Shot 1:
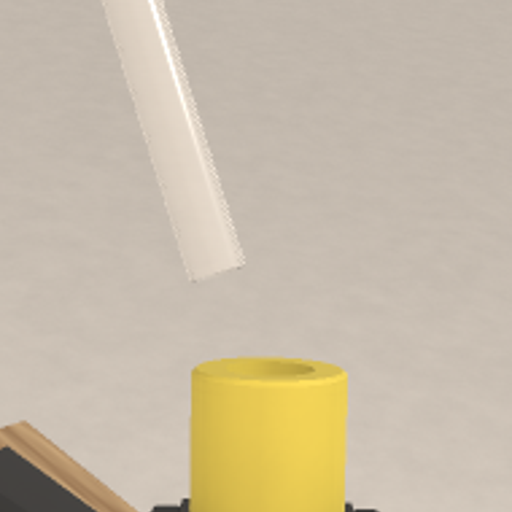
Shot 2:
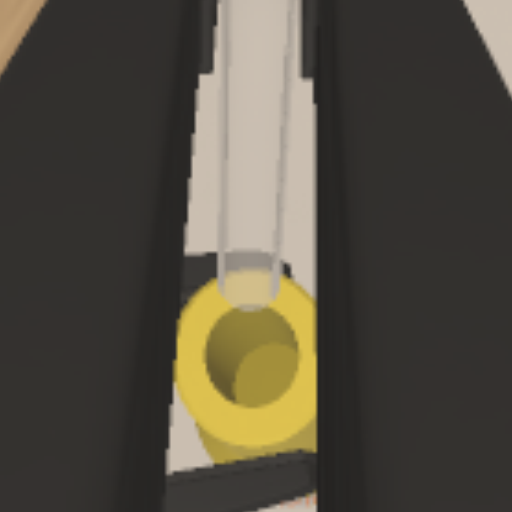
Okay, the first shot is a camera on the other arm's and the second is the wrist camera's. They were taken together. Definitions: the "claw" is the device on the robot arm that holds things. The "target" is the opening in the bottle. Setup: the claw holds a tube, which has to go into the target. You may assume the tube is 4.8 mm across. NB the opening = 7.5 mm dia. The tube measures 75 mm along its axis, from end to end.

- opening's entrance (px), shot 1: (269, 368)
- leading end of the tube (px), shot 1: (218, 274)
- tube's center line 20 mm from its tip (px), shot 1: (146, 45)
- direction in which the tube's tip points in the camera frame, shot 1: [0.30, 0.95, -0.04]
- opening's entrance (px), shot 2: (252, 355)
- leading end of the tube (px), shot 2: (248, 280)
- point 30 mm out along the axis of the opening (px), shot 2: (219, 309)
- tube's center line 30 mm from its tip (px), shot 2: (257, 58)
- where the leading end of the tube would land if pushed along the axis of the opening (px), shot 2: (255, 293)
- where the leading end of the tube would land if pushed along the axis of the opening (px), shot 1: (216, 365)
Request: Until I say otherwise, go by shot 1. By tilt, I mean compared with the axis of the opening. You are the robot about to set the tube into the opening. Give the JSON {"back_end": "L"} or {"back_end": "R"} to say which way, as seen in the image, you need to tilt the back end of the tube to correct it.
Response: {"back_end": "R"}
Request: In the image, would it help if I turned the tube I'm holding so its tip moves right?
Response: No
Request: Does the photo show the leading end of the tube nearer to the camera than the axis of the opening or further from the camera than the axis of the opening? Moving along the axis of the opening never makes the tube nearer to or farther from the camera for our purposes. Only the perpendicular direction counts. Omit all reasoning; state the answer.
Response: further
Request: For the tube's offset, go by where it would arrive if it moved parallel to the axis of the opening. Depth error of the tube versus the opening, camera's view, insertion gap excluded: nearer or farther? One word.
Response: farther
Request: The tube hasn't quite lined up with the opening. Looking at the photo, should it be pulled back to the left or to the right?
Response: It should be pulled back to the right.
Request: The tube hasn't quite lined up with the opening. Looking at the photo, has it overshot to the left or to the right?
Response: It has overshot to the left.
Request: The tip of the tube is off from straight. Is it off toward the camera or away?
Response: toward
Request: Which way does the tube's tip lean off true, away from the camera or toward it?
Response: Toward
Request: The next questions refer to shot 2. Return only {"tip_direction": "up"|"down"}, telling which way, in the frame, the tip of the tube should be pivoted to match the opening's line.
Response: {"tip_direction": "up"}
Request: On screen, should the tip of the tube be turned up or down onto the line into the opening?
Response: up
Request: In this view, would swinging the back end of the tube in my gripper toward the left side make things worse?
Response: No
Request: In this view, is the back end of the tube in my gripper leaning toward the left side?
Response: No
